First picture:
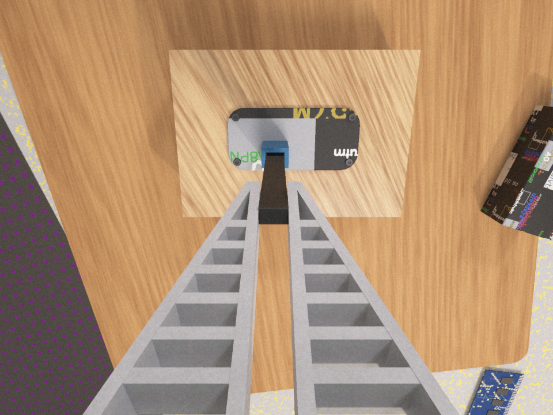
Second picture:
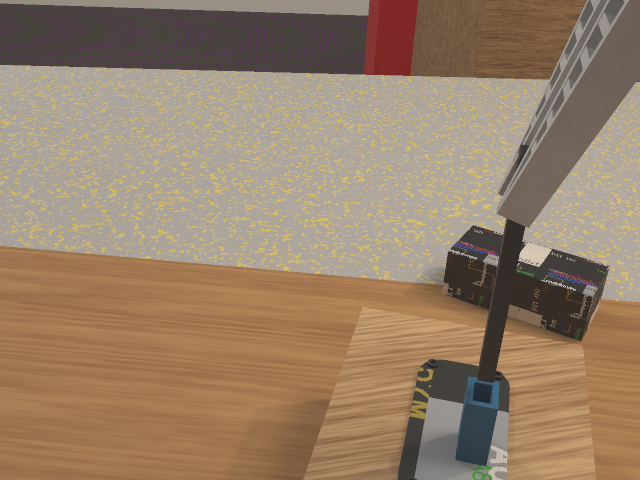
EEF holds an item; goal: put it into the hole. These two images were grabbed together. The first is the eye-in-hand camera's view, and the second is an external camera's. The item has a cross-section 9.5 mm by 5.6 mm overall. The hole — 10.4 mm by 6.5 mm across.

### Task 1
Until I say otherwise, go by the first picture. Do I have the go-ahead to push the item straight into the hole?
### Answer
Yes. It's lined up and straight, so slide it straight in.
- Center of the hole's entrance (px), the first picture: [275, 158]
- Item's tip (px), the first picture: [274, 161]
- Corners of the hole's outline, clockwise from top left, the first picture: [265, 152], [284, 152], [284, 164], [265, 164]
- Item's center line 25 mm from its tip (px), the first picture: [274, 171]
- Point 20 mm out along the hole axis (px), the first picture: [274, 166]
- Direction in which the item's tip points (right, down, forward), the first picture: [0.00, -0.32, 0.95]
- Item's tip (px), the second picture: [485, 374]
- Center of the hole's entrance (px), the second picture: [482, 392]
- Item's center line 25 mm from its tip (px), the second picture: [497, 316]
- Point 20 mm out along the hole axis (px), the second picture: [491, 347]
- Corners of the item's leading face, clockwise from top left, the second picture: [478, 364], [494, 367], [493, 384], [477, 380]
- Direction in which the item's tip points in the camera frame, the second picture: [-0.05, 0.87, 0.49]
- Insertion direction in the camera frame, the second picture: [-0.05, 0.87, 0.49]
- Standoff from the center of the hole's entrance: 8.4 mm
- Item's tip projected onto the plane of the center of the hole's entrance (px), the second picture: [482, 392]
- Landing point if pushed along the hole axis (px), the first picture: [274, 158]
